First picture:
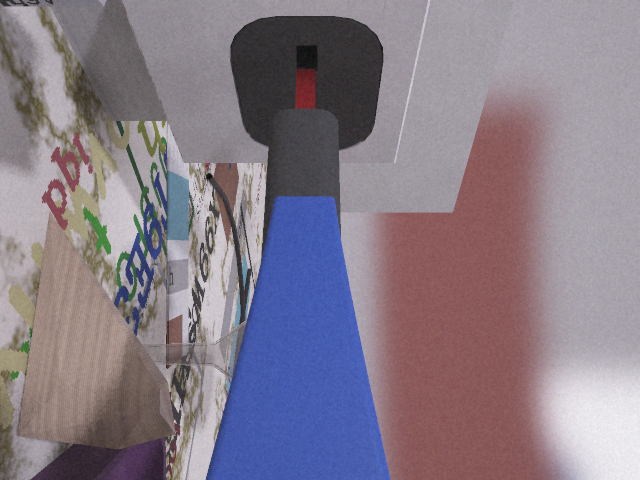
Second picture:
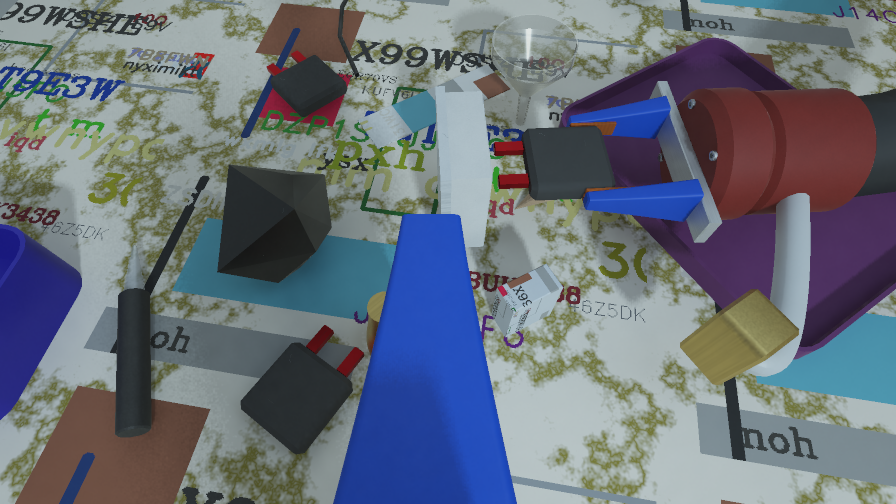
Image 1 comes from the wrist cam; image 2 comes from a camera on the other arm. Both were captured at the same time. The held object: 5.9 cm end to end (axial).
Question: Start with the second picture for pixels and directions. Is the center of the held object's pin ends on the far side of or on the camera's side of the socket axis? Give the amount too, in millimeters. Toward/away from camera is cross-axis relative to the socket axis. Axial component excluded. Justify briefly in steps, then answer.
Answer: The second picture: tip at [495, 165], socket at [483, 165]
The first picture: tip at [307, 114], socket at [307, 94]
Let g be the gap along the axis, d the offset away from the second picture's camera, and s the offset downward in the second picture
s ≈ 0.0 mm
In the second picture it looks 6.4 mm out along the axis: 0.99 g - 0.11 d = 6.4
In the first picture it looks 0.0 mm across the axis (right is positive): -0.76 d - 0.65 s = 0.0
Solving: g = 6.5 mm, d = 0.0 mm
Answer: 0.0 mm
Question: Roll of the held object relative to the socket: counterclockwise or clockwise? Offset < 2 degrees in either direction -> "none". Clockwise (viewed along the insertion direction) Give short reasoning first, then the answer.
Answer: Across its tip, its midline runs from [493, 144] to [498, 186]
Matched to the socket, that would run from [493, 144] to [498, 186]
So it's rolled about 0°
Answer: none
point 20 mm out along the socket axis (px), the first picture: [306, 158]
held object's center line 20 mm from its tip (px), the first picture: [306, 182]
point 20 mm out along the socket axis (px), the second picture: [521, 164]
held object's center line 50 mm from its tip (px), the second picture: [590, 161]
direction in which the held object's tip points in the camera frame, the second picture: [-1.00, 0.04, -0.03]
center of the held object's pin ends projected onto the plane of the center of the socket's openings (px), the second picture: [483, 165]
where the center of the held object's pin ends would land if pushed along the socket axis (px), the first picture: [307, 94]
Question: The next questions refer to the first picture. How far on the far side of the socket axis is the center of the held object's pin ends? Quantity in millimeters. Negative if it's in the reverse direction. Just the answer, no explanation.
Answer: 0.0
